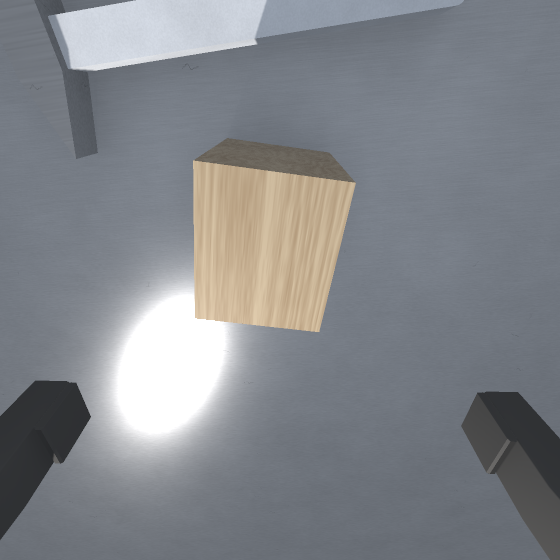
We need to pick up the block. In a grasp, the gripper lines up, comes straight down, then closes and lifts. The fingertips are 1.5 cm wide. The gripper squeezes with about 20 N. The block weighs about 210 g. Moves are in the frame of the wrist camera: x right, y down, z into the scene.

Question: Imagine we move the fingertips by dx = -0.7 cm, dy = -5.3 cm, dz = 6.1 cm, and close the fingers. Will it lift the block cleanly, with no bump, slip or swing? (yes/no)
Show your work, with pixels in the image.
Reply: Open fingertips: [150, 239] and [377, 245]
Their height above the table: 6.2 cm
Way in: clear.
The fingers overlap it by 1.8 cm from their tips.
Width at the pads: 6.2 cm
Once gripped, the pads press on it about 5° from head-on.
Weight: about 210 g
Center of mass: [269, 226], 0.1 cm horizontally from the middle of where it's gripped
The pads can hold that.
Answer: yes

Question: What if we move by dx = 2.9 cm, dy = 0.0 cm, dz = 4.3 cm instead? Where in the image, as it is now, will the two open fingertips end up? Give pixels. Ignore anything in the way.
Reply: [218, 360] and [475, 366]

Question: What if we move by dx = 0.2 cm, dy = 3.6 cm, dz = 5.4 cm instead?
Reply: [162, 434] and [401, 440]
